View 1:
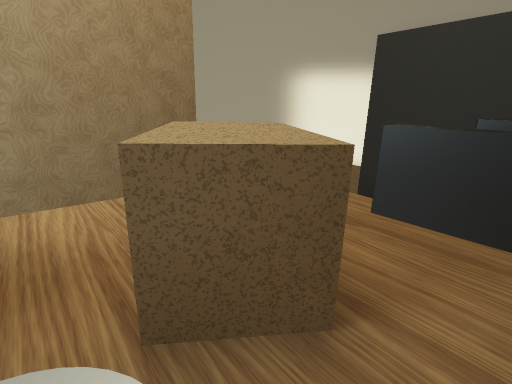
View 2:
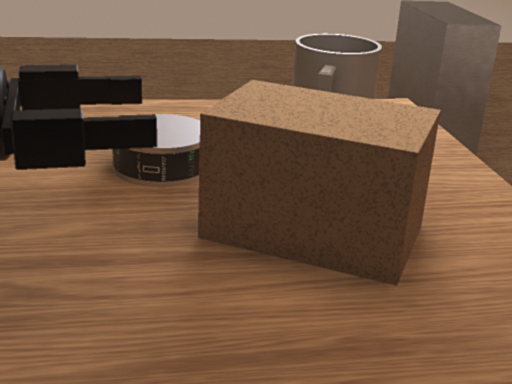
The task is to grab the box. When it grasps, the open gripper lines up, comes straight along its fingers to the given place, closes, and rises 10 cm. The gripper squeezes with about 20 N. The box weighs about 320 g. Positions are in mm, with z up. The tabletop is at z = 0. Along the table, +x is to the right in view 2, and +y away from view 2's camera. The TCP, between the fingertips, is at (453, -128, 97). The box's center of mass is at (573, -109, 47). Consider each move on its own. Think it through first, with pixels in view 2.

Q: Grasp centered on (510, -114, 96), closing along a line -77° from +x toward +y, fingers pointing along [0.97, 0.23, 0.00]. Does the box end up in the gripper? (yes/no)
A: Open fingertips: (224, 91) and (246, 127)
Their height above the table: 96 mm
Way in: clear.
The fingers overlap it by 25 mm from their tips.
They meet a corner or a slope.
That's too steep for friction to hold.
Answer: no

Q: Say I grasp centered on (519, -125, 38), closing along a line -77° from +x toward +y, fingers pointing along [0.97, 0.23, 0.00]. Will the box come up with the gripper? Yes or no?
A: Open fingertips: (232, 171) and (255, 217)
Their height above the table: 38 mm
Way in: a finger hits the box at (222, 160).
Answer: No

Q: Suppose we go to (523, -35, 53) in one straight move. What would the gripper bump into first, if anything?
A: Path of the gripper's tip: (148, 108) to (250, 128)
Height above the table: 97 mm to 53 mm
After 52 mm, a finger hits the box at (205, 149).
Answer: The box

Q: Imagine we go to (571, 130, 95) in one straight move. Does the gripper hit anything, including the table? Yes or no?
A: Path of the gripper's tip: (148, 108) to (302, 35)
Height above the table: 97 mm to 95 mm
After 72 mm, a finger hits the box at (212, 105).
Answer: Yes
